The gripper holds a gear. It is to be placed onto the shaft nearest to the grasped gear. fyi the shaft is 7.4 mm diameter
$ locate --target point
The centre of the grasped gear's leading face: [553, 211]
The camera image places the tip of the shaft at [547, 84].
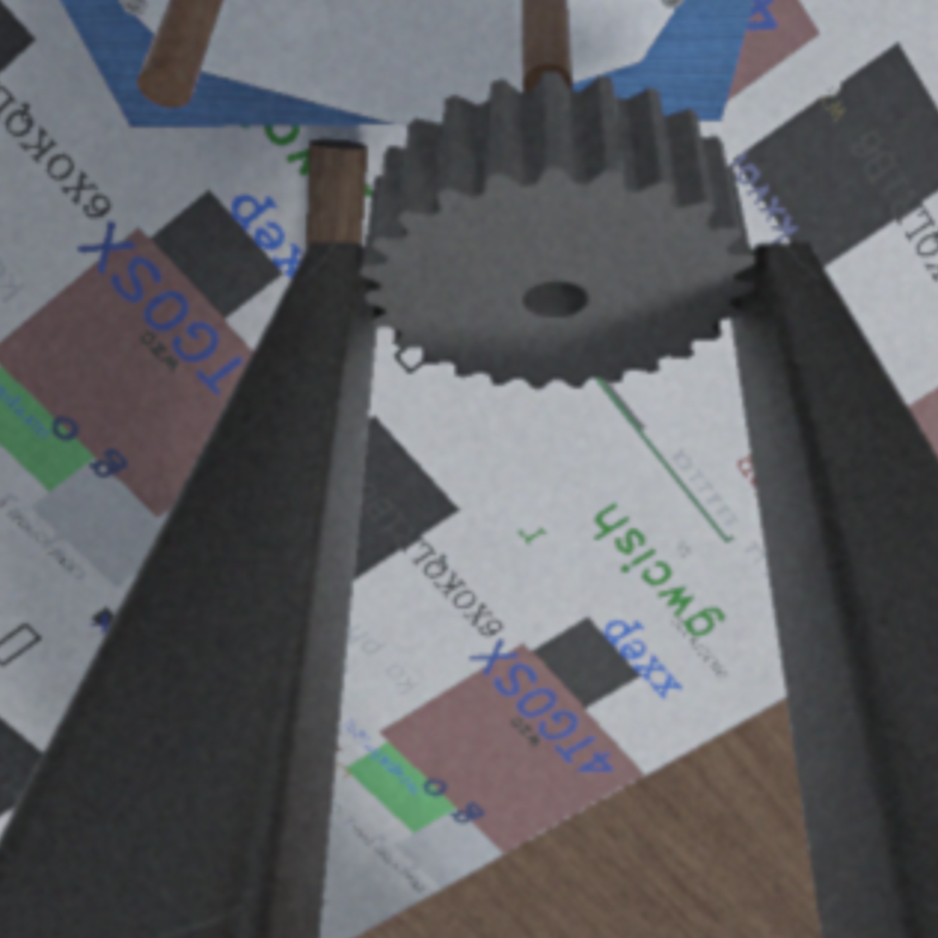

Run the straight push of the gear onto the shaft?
Yes. It's lined up and straight, so guide it straight on.
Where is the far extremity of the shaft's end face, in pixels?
[548, 103]
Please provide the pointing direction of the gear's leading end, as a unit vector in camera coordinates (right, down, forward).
[0.00, -0.81, 0.58]
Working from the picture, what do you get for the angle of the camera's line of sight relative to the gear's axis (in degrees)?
50.4 degrees
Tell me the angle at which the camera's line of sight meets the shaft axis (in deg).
41.6 degrees
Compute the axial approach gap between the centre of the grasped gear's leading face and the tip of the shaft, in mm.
23.5 mm
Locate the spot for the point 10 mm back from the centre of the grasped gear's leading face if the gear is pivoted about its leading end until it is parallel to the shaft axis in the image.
[555, 277]
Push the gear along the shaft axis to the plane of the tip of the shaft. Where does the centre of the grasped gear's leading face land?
[548, 84]
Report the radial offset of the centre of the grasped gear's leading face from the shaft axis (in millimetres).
0.1 mm
